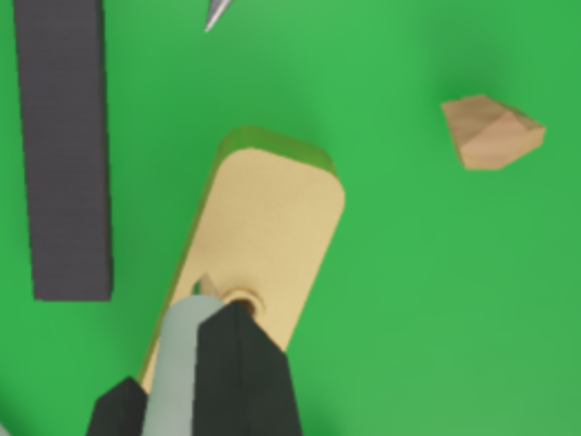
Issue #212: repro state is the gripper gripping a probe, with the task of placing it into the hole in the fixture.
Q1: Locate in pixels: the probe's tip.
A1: (206, 272)
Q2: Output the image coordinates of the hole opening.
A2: (241, 311)
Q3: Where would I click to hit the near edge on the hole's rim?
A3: (241, 299)
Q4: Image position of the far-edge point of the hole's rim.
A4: (241, 323)
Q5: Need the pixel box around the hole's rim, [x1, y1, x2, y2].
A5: [227, 299, 255, 323]
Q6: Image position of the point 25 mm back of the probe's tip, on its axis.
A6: (199, 339)
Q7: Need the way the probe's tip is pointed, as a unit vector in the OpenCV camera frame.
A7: [0.06, -0.32, 0.94]
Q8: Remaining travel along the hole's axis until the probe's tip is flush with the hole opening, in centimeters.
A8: 0.1 cm
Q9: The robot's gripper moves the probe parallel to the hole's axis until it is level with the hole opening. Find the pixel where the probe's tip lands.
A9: (206, 270)
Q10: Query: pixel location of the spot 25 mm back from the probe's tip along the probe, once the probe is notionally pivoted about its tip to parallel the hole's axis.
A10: (202, 337)
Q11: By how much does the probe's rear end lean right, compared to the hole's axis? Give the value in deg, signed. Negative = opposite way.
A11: -1.2
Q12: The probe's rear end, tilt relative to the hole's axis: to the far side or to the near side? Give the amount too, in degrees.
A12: far side, 1.0 degrees
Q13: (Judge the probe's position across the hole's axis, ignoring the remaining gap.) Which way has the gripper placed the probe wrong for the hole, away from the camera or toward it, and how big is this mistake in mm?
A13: Toward the camera, 9 mm.
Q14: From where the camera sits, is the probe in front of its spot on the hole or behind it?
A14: in front
